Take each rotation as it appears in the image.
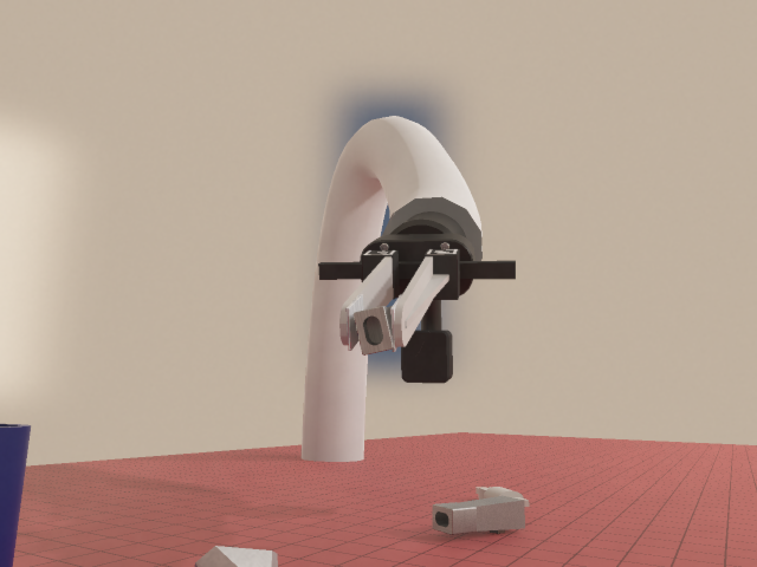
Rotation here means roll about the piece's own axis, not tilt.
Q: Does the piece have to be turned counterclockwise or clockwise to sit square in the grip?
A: Clockwise
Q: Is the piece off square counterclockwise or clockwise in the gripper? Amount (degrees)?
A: Counterclockwise, 13°
